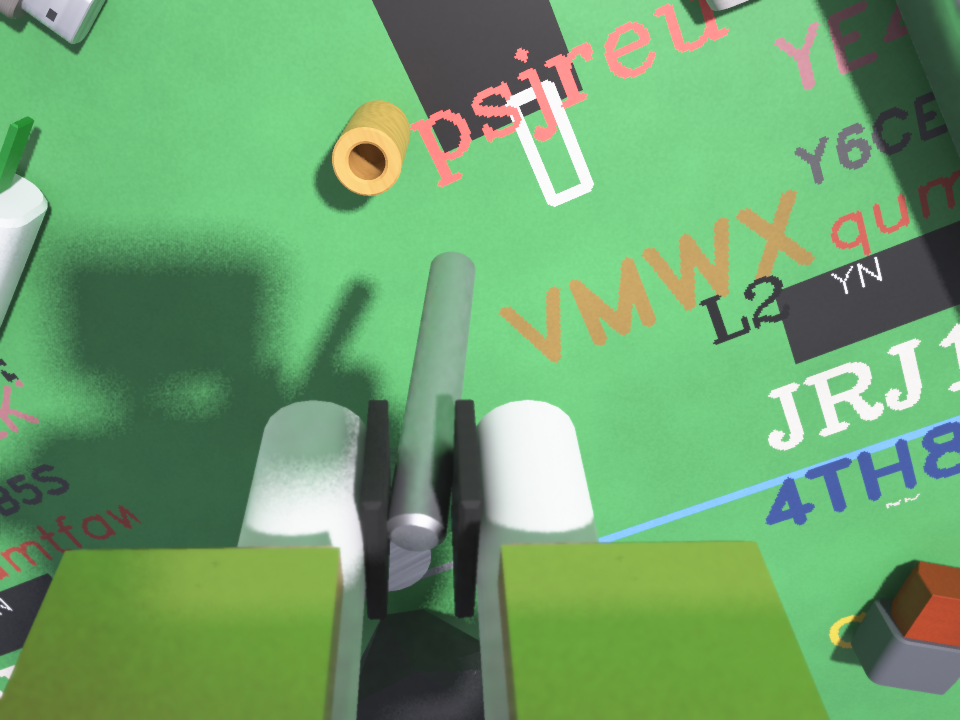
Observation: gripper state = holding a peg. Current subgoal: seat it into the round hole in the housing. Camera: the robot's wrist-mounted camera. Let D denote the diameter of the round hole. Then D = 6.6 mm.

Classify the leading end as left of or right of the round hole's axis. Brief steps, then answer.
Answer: Leading end at [453, 266], round hole at [366, 162]
Gap along the axis ≈ 39.6 mm
Pushed straight in, it lands at [458, 181]
Its miss has a component of 94.0 px right
Scale that way ≈ 5.63 px/mm
Offset = 94.0 / 5.63 = 16.7 mm
Answer: Right

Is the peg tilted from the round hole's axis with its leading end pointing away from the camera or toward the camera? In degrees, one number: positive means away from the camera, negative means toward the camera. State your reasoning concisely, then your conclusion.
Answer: If it were straight, the peg would be seen about 23° from end-on
It's seen about 39° from end-on
Its tail end leans 39 - 23 = 16° away from the camera, so its leading end points toward the camera
Answer: -16

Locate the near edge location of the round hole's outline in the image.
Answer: [370, 144]

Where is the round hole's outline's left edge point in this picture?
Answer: [348, 157]

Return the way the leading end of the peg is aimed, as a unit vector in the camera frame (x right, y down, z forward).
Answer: [0.07, -0.70, 0.71]

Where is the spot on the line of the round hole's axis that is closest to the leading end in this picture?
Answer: [332, 243]

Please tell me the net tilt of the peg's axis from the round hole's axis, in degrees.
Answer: 16 degrees
